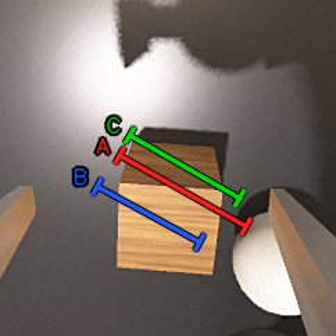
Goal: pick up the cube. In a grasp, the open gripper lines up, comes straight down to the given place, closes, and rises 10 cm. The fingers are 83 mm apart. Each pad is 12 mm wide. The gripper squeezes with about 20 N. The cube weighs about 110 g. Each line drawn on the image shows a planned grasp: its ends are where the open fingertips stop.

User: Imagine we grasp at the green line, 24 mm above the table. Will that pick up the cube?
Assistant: No
